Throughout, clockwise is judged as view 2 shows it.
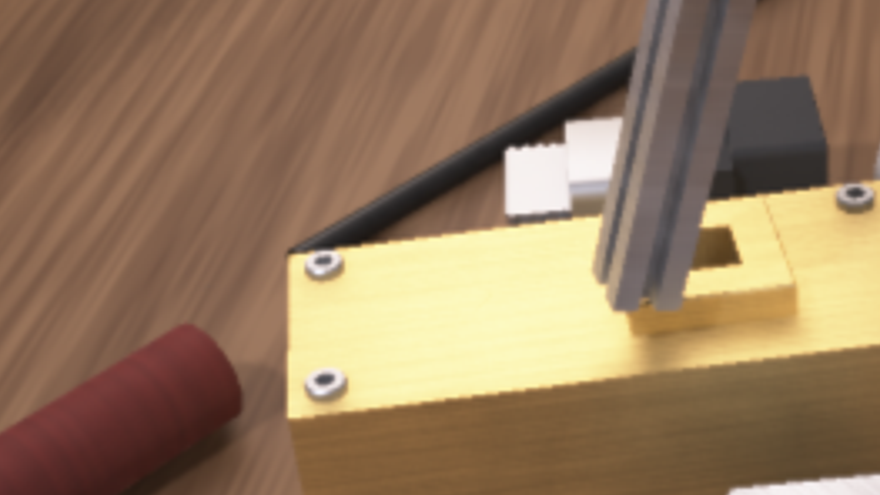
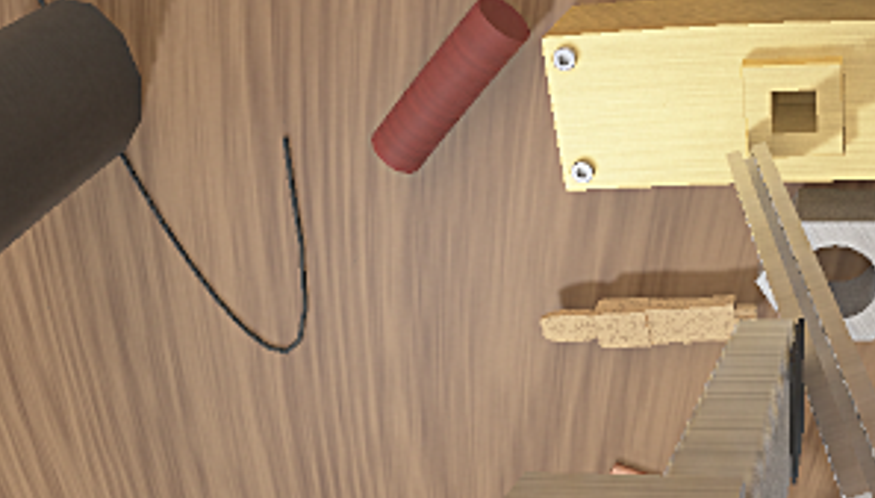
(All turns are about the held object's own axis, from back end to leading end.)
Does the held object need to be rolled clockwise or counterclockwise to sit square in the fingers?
clockwise
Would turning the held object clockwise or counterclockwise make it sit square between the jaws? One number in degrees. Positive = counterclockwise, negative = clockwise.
-12
